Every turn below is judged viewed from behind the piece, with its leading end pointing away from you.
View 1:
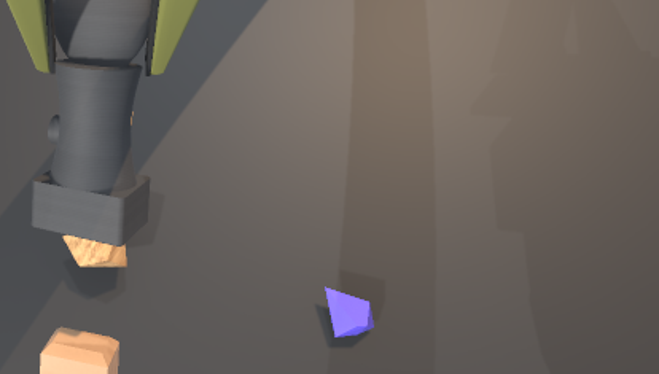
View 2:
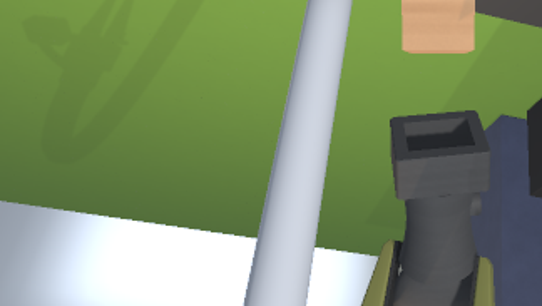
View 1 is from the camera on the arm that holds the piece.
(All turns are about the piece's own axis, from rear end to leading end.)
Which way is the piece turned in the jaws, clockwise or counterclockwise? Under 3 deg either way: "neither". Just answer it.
clockwise
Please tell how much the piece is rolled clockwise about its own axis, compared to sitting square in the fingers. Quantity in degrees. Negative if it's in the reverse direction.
24
